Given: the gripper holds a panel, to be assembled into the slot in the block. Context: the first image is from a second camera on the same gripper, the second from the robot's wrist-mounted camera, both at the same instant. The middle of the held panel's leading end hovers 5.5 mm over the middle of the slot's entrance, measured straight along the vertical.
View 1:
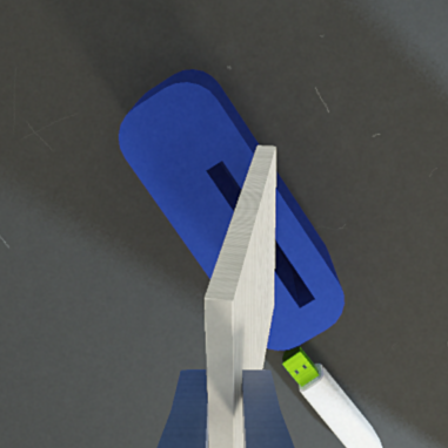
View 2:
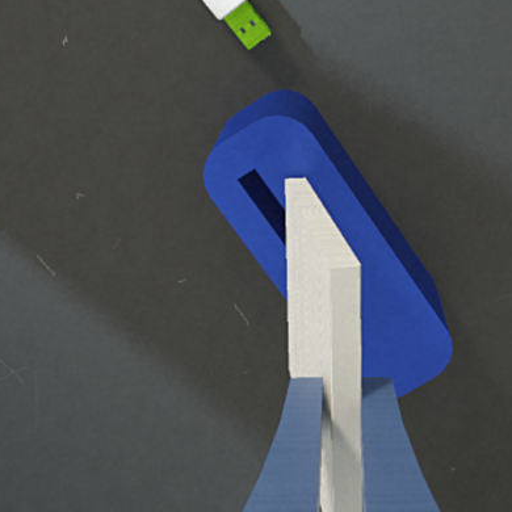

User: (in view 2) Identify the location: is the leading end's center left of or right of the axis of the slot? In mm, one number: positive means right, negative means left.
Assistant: -0.5
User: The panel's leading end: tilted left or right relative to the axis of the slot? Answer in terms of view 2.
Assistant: left
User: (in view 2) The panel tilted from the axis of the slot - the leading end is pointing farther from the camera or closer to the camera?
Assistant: farther
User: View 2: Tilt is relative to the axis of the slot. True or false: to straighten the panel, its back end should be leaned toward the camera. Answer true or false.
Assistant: false
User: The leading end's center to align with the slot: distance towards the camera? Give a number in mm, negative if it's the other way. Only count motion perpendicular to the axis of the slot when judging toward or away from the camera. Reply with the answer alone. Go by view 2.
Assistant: 4.7
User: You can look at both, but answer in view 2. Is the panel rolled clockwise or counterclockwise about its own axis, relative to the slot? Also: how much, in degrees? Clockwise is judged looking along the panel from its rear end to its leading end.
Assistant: clockwise, 33°
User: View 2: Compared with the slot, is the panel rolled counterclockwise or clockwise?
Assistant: clockwise
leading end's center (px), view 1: (266, 228)
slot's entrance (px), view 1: (261, 236)
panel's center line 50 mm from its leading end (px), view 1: (242, 327)
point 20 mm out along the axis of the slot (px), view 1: (264, 261)
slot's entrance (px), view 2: (301, 250)
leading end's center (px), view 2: (297, 274)
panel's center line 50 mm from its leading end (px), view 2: (322, 347)
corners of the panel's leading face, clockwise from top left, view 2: (285, 178), (305, 178), (308, 366), (289, 368)
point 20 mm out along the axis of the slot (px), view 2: (298, 283)
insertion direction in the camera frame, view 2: [-0.01, -0.25, 0.97]
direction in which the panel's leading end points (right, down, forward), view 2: [-0.17, -0.11, 0.98]
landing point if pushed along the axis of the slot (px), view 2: (298, 265)
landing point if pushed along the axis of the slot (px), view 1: (265, 222)
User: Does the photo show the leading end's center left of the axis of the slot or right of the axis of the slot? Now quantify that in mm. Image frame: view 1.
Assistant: right, 1.6 mm
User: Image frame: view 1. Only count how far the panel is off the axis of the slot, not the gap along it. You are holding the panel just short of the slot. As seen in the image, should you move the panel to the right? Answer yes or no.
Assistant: No
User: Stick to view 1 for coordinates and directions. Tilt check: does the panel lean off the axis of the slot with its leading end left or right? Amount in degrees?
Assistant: right, 10°
